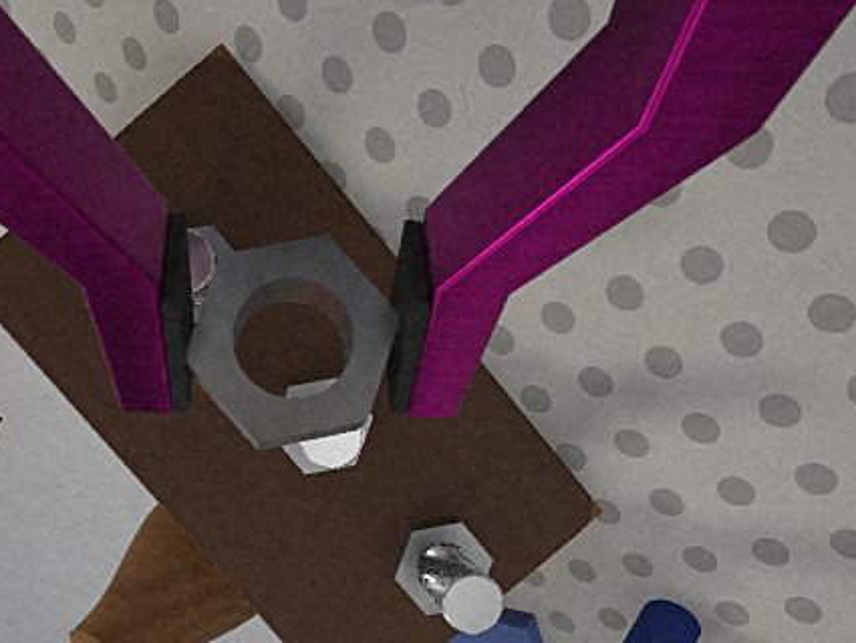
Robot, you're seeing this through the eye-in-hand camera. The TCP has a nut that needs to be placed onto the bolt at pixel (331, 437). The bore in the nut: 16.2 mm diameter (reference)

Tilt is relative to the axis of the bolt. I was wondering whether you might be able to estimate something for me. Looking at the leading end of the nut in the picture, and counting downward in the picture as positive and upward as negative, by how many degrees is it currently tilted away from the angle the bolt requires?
+10°
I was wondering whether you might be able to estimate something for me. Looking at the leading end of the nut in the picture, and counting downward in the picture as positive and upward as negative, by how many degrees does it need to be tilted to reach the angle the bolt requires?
-10°
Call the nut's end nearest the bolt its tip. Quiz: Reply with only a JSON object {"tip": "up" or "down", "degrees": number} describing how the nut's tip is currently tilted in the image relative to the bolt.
{"tip": "down", "degrees": 10}
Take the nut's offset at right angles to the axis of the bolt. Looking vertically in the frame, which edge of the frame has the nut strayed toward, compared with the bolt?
The top edge
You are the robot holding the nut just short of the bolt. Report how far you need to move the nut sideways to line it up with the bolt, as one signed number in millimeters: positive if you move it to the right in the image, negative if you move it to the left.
+12 mm
